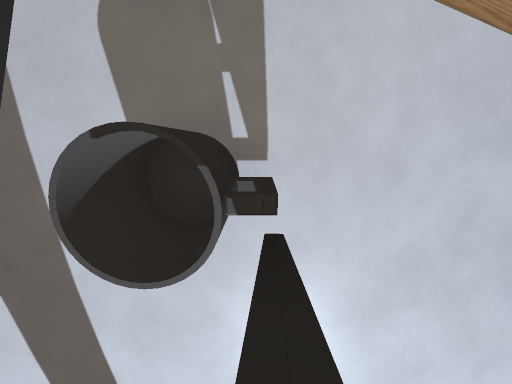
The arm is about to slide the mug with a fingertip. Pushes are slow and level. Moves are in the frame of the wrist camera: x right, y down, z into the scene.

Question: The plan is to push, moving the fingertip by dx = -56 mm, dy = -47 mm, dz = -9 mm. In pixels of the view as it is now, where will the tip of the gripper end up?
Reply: (186, 171)

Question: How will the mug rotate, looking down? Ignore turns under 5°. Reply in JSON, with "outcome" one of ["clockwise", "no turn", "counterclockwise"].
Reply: {"outcome": "counterclockwise"}
